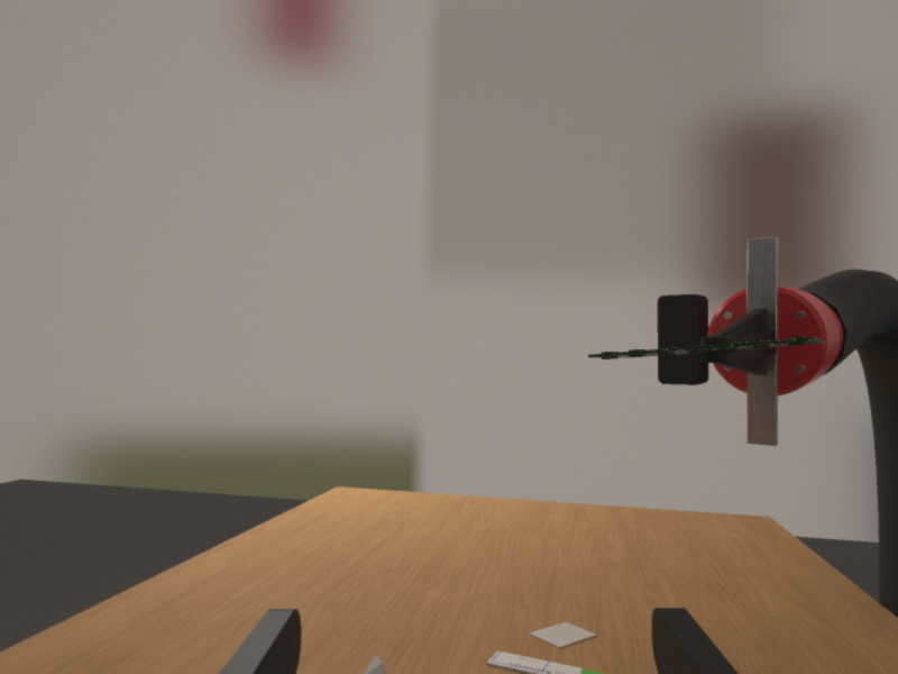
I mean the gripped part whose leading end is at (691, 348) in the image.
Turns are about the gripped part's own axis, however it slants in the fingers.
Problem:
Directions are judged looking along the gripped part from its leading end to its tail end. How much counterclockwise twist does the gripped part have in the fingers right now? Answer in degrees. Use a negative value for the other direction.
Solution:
5.5
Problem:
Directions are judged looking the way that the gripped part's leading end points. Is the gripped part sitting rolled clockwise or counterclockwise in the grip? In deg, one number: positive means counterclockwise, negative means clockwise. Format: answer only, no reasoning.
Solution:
-5.5
